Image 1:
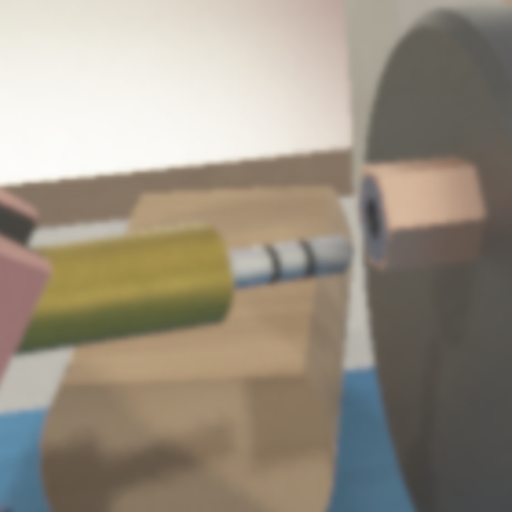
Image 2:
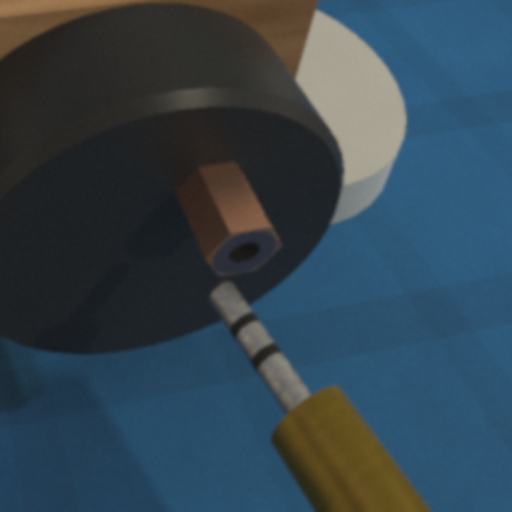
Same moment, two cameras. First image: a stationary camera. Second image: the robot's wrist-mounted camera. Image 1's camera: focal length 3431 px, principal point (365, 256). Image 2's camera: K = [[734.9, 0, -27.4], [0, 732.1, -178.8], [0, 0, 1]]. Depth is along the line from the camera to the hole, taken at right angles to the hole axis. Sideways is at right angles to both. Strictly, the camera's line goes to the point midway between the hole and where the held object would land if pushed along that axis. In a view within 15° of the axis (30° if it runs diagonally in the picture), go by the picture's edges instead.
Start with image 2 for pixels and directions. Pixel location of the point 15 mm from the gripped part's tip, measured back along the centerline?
(313, 426)
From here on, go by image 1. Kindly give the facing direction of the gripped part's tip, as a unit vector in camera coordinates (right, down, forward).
[0.86, -0.13, 0.49]
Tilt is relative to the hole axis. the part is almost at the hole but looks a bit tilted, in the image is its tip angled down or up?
its tip is angled up.
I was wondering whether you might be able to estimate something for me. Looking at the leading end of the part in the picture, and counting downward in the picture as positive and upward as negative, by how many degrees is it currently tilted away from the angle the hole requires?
-2°
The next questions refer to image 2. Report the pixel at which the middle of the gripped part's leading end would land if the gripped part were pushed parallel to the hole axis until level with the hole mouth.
(212, 275)
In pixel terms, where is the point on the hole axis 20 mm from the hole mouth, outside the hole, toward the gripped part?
(345, 455)
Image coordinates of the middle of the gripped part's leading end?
(218, 288)
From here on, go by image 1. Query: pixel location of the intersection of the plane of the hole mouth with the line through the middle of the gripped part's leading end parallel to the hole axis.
(363, 251)
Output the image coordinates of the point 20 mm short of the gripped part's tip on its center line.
(148, 282)
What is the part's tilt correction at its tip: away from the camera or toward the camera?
The tip needs 12° toward the camera.
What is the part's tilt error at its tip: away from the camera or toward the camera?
The tip is off by 12° away from the camera.
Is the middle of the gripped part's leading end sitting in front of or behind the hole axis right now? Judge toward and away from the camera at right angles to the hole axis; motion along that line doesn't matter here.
behind
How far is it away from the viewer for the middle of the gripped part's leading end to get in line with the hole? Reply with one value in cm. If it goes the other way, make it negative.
-0.41
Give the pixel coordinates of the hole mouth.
(373, 218)
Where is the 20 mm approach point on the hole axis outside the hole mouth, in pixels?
(156, 242)
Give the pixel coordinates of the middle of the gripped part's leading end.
(346, 253)
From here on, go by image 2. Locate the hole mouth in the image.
(244, 252)
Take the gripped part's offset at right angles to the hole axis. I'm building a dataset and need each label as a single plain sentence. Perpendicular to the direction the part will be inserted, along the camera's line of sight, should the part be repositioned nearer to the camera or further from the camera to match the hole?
It should be repositioned nearer to the camera.
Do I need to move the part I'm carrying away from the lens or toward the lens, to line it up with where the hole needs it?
I need to move it toward the lens.
